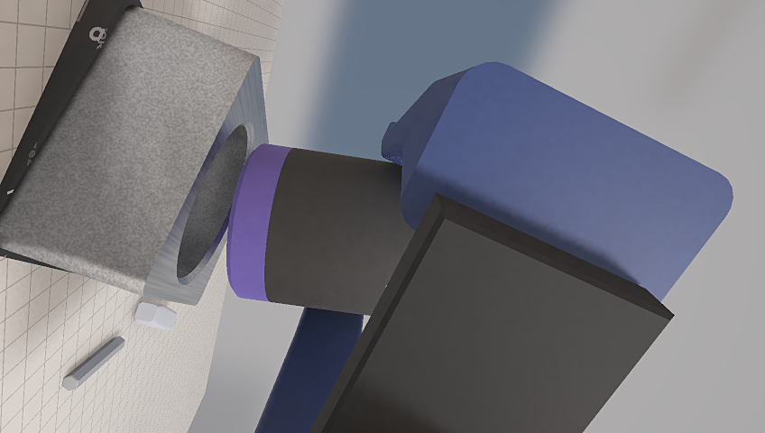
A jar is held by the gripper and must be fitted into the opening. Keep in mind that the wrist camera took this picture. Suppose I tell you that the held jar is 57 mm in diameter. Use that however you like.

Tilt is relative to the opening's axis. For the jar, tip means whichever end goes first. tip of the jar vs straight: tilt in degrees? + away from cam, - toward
+5.4°
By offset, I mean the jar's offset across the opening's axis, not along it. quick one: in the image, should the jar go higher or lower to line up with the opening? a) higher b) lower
a
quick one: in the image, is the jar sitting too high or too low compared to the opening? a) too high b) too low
b
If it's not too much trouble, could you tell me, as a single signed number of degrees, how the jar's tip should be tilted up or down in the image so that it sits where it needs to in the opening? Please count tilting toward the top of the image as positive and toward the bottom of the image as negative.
+12.2°
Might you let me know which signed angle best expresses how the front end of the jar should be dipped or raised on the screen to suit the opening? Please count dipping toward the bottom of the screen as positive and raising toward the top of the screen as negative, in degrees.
-12.2°
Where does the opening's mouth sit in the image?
[219, 202]
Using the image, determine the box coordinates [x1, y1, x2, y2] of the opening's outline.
[180, 126, 252, 279]
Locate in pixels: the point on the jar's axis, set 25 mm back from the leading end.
[317, 229]
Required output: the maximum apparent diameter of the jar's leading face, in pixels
144
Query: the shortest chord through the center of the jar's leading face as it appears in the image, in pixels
36
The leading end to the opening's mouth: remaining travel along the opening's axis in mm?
11.9 mm
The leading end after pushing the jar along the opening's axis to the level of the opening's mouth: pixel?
[219, 208]
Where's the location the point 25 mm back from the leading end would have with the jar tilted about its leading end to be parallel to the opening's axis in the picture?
[314, 243]
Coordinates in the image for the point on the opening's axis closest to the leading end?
[251, 214]
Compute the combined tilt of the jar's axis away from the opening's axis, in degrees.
13.3
